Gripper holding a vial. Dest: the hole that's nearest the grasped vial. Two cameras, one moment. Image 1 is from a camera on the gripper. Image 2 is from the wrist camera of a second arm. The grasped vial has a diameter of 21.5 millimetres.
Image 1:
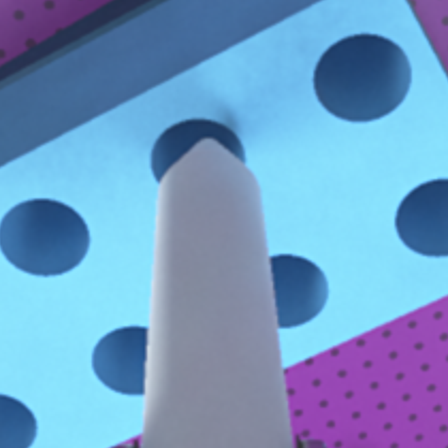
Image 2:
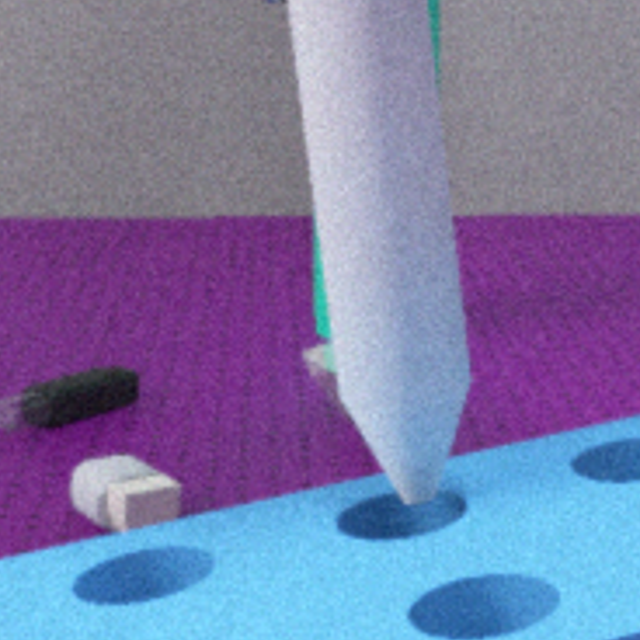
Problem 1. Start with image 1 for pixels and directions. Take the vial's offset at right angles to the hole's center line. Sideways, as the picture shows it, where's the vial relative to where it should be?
Too far right
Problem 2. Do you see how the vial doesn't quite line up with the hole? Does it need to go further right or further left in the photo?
It needs to go further left.
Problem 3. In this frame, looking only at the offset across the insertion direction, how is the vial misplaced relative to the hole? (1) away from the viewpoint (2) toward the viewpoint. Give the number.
2
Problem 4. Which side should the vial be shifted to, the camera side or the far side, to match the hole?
The far side, 3.8 mm.
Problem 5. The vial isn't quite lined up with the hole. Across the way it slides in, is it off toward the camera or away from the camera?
toward
